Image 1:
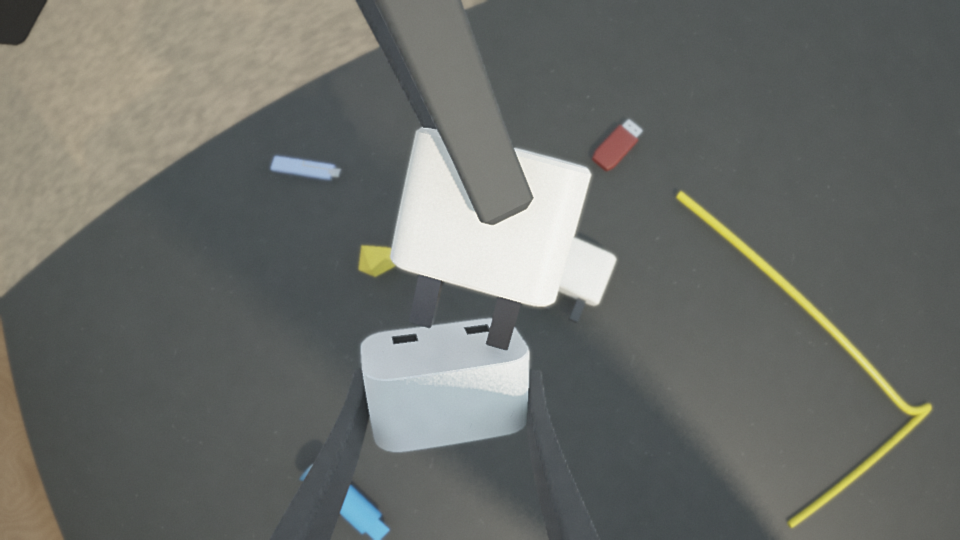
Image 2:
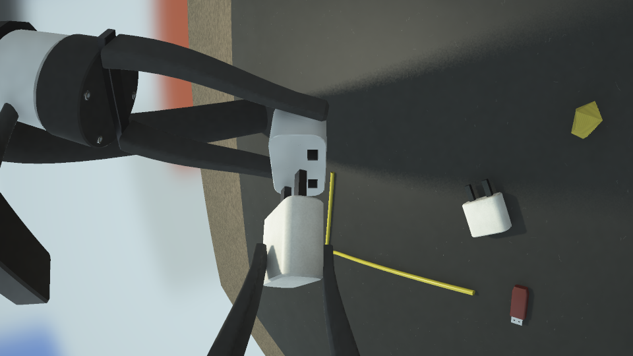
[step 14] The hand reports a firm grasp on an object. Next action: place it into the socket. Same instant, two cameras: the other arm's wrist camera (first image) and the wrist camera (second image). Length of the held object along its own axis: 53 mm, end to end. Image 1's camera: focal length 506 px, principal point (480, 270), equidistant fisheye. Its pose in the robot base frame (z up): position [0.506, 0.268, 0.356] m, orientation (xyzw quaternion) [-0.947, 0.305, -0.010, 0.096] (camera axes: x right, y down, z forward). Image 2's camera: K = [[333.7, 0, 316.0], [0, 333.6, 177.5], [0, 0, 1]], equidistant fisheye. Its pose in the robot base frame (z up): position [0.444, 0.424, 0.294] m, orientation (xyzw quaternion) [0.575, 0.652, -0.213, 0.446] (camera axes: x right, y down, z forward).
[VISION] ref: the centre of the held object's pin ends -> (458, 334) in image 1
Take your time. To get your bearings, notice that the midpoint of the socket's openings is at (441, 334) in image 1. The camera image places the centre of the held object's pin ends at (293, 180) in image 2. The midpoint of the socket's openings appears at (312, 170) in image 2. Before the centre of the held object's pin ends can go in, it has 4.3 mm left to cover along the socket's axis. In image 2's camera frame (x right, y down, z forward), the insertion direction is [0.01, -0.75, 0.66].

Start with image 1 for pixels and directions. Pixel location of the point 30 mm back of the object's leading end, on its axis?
(484, 231)
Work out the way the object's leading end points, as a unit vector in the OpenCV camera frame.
[-0.23, 0.93, 0.28]
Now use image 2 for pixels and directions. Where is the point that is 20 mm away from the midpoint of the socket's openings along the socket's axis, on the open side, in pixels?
(312, 201)
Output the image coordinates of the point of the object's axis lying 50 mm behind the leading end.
(289, 277)
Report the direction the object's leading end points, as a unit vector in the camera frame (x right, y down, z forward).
[0.01, -0.90, 0.43]
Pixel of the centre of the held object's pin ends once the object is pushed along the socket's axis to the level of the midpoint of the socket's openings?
(293, 174)
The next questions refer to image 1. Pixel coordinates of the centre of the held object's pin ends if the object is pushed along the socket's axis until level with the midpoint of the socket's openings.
(459, 348)
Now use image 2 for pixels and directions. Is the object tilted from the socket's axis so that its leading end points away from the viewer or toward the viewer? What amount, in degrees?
toward, 15°
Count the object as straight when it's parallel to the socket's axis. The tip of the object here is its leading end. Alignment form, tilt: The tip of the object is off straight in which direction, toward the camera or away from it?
The tip is off straight by 15° toward the camera.
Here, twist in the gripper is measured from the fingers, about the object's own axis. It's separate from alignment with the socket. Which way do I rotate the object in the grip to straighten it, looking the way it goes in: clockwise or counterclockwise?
counterclockwise
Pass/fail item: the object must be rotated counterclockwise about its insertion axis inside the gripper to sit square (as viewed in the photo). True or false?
True
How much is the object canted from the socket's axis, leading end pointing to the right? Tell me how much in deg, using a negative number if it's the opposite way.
-1
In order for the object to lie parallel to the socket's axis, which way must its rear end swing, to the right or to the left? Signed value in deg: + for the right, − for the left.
-1
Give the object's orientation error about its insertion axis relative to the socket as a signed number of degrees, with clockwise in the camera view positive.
23°
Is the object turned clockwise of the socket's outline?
Yes.
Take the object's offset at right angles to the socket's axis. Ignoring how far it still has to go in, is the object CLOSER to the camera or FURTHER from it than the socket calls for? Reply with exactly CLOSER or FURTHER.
FURTHER
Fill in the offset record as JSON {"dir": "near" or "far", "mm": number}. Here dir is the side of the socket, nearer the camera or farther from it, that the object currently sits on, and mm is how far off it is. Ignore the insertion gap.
{"dir": "far", "mm": 4.0}
